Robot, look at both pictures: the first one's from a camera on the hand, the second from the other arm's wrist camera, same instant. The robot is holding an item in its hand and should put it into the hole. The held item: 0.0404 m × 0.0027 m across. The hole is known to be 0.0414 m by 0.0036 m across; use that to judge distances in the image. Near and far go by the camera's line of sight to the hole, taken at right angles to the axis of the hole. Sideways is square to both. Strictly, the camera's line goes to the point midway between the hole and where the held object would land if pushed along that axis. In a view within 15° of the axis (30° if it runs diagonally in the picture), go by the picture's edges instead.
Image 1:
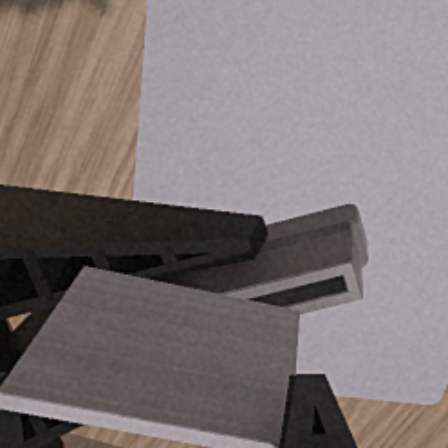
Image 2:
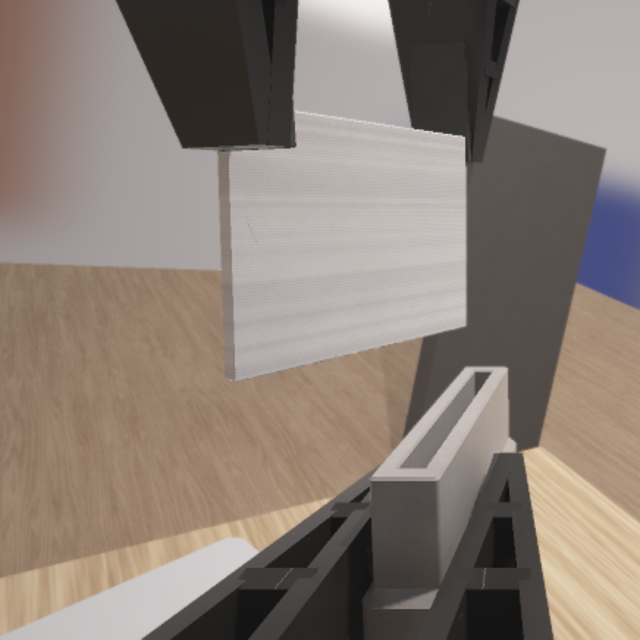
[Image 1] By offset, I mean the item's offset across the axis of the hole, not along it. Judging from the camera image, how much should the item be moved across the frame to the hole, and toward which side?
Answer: 11 mm toward the right
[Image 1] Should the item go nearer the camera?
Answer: No
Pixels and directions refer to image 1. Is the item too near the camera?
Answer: Yes
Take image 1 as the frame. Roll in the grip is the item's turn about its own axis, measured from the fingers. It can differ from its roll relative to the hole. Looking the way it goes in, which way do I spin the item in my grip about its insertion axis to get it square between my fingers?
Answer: Counterclockwise
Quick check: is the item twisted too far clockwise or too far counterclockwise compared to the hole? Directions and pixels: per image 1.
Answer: clockwise
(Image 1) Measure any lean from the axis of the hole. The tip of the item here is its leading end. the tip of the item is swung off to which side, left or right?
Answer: left
